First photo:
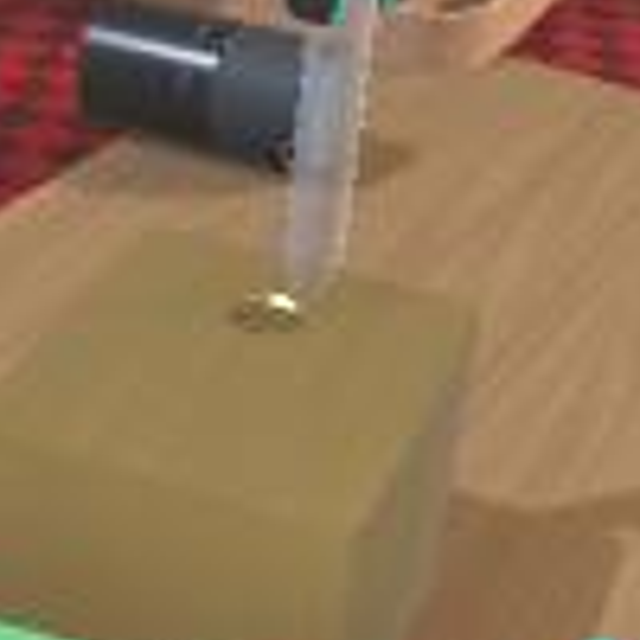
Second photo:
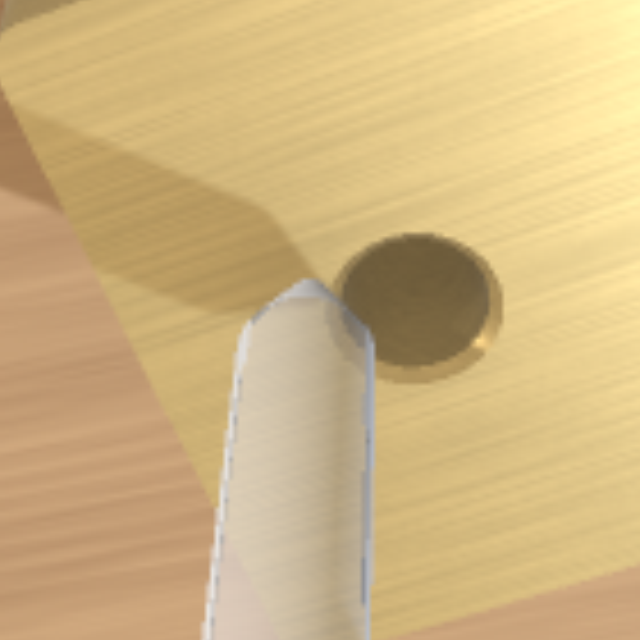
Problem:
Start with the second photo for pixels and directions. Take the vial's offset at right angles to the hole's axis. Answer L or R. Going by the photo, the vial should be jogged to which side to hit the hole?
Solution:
R
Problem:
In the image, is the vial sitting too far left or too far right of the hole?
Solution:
Left
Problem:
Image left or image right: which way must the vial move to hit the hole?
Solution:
Image right
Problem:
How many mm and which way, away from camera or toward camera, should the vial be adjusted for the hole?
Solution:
1.9 mm away from the camera.
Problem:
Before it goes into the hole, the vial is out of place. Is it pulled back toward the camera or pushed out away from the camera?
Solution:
Pulled back
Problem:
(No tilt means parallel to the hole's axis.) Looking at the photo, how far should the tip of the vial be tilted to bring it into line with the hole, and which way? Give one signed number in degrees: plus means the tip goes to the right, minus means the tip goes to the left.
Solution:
-2°
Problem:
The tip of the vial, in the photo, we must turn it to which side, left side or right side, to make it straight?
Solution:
left
